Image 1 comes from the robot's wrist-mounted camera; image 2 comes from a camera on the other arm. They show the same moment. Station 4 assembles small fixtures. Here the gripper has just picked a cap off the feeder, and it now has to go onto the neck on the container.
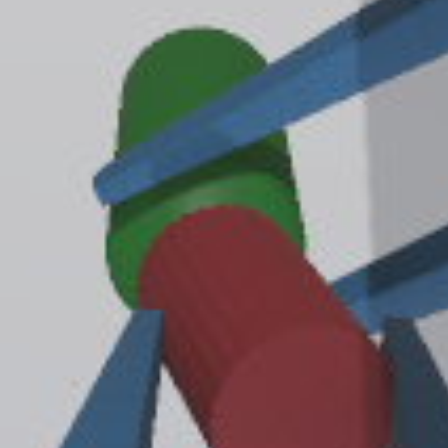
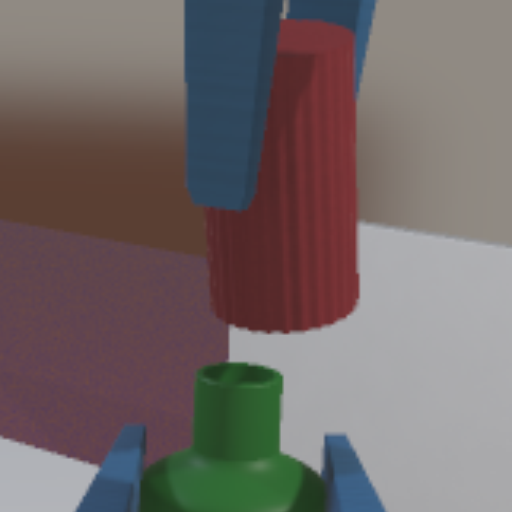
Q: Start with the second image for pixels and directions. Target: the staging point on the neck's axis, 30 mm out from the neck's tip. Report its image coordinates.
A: (252, 125)
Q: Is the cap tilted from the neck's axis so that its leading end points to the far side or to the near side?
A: far side
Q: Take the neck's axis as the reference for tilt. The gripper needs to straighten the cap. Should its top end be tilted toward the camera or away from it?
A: away
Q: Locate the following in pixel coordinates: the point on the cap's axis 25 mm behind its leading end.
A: (276, 95)
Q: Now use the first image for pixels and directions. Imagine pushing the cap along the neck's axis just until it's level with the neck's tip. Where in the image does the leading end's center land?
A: (215, 248)
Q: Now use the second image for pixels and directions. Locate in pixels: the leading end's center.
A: (284, 301)
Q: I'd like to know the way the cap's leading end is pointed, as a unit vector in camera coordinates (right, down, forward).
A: [0.05, 0.92, 0.39]
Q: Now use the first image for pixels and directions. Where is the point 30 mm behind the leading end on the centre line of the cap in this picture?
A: (302, 410)
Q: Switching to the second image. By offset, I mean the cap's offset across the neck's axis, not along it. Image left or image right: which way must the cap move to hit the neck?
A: Image left
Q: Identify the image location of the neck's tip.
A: (239, 373)
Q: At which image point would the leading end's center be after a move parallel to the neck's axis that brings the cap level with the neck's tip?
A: (279, 382)
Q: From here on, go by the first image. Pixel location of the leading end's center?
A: (217, 283)
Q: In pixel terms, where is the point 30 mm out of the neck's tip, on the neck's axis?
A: (213, 422)
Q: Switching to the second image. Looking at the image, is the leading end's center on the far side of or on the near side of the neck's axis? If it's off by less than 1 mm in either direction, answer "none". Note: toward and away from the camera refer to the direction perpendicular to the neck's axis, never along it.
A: near side
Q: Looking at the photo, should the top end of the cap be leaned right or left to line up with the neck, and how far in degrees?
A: Right, 5°
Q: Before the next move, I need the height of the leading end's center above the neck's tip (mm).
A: 9.9 mm
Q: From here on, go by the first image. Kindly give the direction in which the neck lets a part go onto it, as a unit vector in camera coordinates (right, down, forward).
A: [-0.06, -0.26, 0.96]
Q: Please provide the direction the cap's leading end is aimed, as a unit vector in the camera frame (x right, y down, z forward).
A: [-0.28, -0.26, 0.92]
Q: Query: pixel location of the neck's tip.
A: (208, 297)
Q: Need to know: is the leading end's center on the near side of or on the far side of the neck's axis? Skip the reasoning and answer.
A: near side
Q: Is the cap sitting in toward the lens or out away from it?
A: in
